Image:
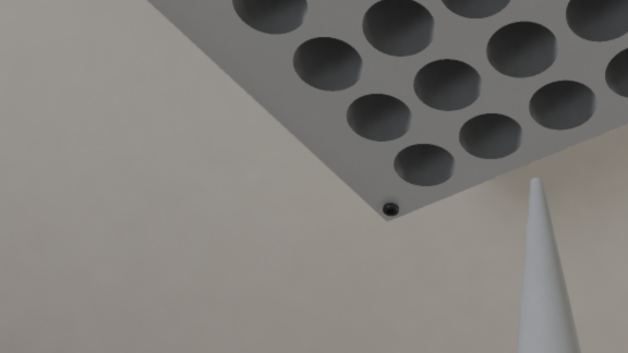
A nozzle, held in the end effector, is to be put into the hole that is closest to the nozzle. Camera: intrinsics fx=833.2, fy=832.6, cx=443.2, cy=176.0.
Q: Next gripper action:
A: It's lined up and straight, so push it straight in.
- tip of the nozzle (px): (536, 181)
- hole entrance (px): (522, 50)
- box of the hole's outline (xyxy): [486, 21, 558, 77]
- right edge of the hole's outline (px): (558, 47)
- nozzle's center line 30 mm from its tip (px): (546, 322)
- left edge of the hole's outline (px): (486, 53)
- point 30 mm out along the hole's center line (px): (529, 151)
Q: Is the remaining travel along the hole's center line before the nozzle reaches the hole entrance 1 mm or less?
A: no
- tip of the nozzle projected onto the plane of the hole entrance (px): (526, 50)
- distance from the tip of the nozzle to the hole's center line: 1.0 mm
